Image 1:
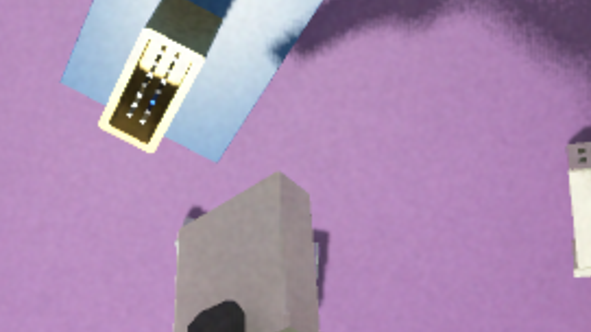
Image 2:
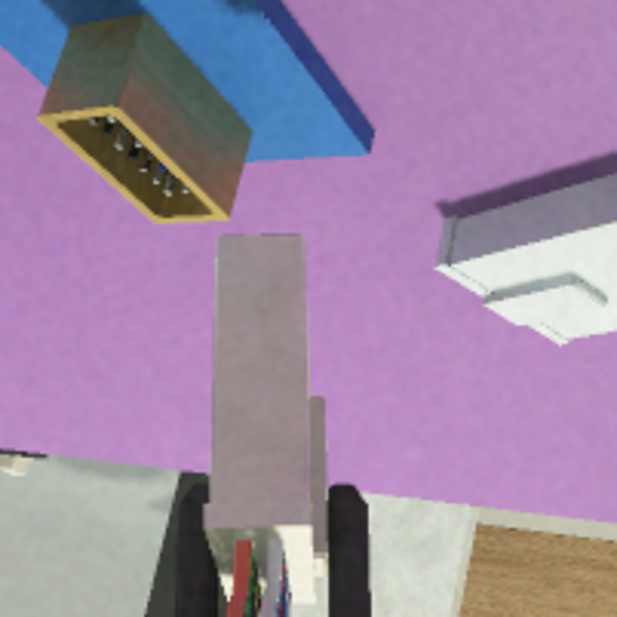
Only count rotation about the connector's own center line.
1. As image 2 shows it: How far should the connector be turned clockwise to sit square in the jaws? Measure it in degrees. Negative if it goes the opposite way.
3

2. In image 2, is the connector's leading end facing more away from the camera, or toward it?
away

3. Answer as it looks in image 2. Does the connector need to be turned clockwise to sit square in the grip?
yes

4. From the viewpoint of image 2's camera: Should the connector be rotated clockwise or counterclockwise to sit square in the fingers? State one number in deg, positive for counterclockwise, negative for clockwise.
-3
